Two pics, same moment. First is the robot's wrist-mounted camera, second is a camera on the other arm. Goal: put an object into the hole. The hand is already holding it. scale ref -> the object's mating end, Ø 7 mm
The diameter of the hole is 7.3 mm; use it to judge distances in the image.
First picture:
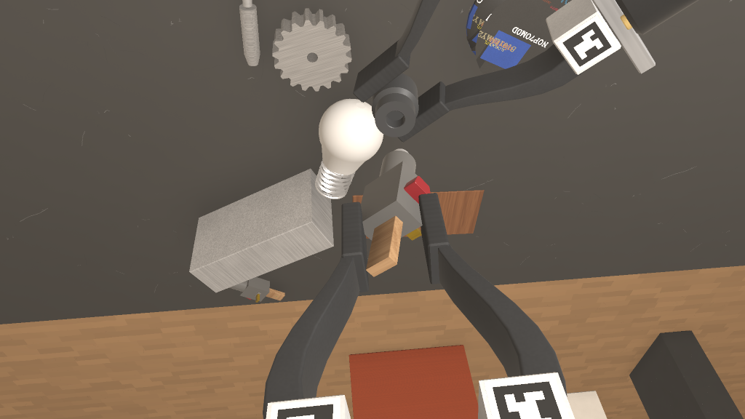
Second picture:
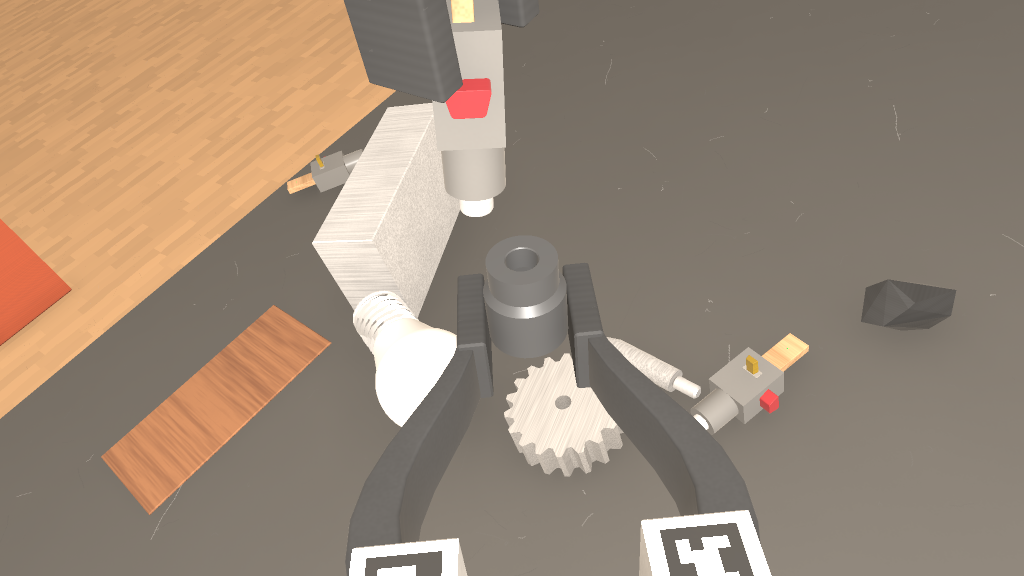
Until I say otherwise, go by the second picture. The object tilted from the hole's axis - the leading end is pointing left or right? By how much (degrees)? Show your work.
Leading end at (476, 208)
30 mm back along its center line: (467, 70)
If it were straight, that would be at (457, 77)
The difference has a component of 10.8 px right
At about 5.52 px/mm, that's 10.8 / 5.52 = 2.0 mm
Its rear end leans asin(2.0 / 30) = 4° that way, so its leading end points left
Answer: Left, 4°
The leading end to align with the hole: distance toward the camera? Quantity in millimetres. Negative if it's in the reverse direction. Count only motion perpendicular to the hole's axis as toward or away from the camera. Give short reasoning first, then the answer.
The second picture: leading end at (476, 208), hole at (521, 259)
The first picture: leading end at (400, 156), hole at (395, 119)
Let g be the gap along the axis, d the offset away from the second picture's camera, and s the offset to the right in the second picture
s ≈ -8.0 mm
In the second picture it looks 11.6 mm out along the axis: 0.74 g + 0.67 d + 0.02 s = 11.6
In the first picture it looks 2.0 mm across the axis (right is positive): -0.73 d - 0.68 s = 2.0
Solving: g = 11.6 mm, d = 4.7 mm
Answer: +4.7
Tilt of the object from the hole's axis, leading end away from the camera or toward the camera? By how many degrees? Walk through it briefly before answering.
If it were straight, the object would be seen about 52° from end-on
It's seen about 57° from end-on
Its rear end leans 57 - 52 = 5° away from the camera, so its leading end points toward the camera
Answer: Toward, 5°
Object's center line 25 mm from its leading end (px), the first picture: (393, 196)
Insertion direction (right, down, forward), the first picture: [0.03, -0.63, 0.78]
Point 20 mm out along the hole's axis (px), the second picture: (513, 184)
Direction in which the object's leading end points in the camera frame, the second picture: [0.03, 0.77, 0.64]
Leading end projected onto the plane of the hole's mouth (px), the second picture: (483, 249)
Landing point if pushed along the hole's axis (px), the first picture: (400, 139)
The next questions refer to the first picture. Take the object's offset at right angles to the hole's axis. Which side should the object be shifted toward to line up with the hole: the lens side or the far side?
the lens side
